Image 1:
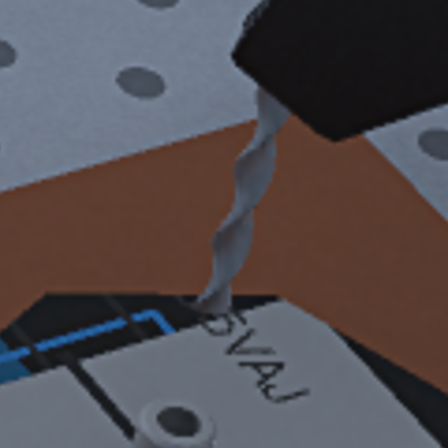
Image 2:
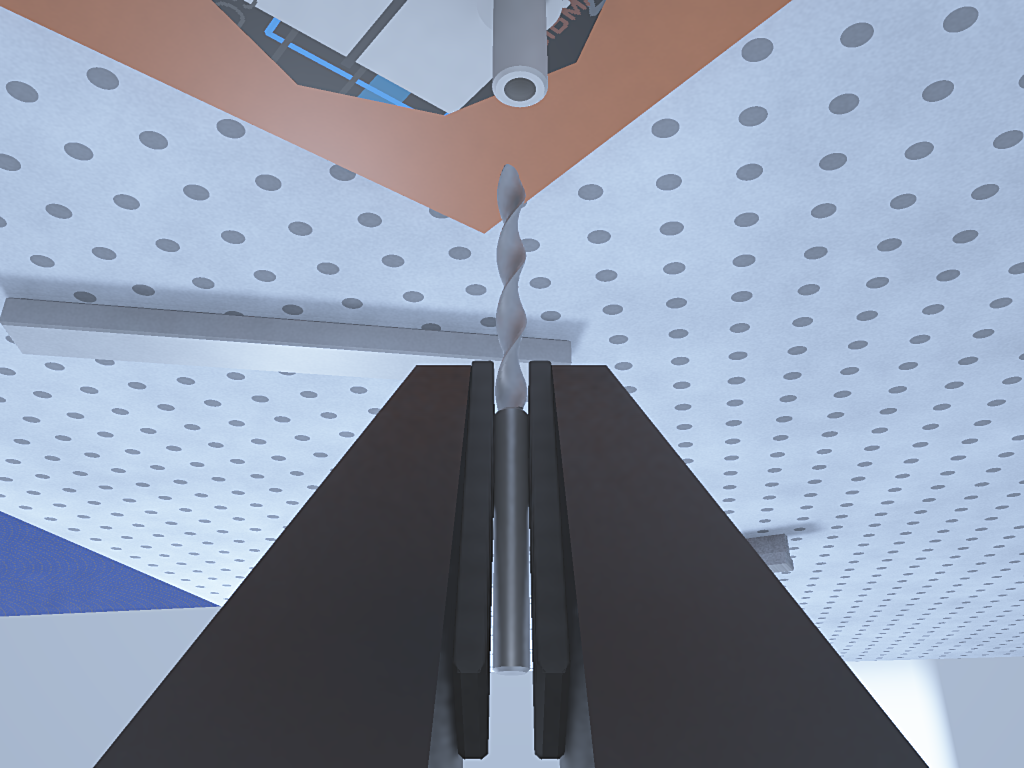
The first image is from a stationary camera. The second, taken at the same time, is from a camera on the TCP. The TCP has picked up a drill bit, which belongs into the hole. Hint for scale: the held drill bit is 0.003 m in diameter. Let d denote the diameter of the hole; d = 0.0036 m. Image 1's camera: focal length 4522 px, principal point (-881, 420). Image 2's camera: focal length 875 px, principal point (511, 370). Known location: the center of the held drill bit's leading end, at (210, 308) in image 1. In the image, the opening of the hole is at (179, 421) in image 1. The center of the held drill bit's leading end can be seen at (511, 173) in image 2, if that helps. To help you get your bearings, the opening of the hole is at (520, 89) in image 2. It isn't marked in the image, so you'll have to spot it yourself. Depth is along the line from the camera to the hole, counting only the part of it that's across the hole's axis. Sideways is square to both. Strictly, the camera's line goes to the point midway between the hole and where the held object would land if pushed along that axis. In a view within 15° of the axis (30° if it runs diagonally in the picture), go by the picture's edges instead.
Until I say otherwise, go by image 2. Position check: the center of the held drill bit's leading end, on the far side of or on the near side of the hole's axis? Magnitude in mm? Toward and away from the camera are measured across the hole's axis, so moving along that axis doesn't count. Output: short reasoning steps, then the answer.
Image 2: leading end at (511, 173), hole at (520, 89)
Image 1: leading end at (210, 308), hole at (179, 421)
Let g be the gap along the axis, d the offset away from image 2's camera, and s the offset to the right in image 2
s ≈ -1.0 mm
In image 2 it looks 8.4 mm out along the axis: 0.71 g + 0.7 d = 8.4
In image 1 it looks -0.2 mm across the axis (right is positive): -1.0 d - 0.09 s = -0.2
Solving: g = 11.5 mm, d = 0.3 mm
Final answer: Far side, 0.3 mm
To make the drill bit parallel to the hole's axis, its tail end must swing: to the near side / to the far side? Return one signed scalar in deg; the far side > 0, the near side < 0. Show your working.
If it were straight, the drill bit would be seen about 50° from end-on
It's seen about 50° from end-on
Its tail end leans 50 - 50 = 0°
Final answer: 0
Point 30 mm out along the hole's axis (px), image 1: (264, 139)
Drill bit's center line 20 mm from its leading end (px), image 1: (269, 115)
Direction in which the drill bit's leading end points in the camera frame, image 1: [-0.06, 0.72, 0.70]
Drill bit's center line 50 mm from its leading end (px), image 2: (511, 668)
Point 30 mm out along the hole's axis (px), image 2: (521, 323)
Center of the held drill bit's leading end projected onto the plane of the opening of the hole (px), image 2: (511, 91)
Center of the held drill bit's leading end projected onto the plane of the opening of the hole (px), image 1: (179, 413)
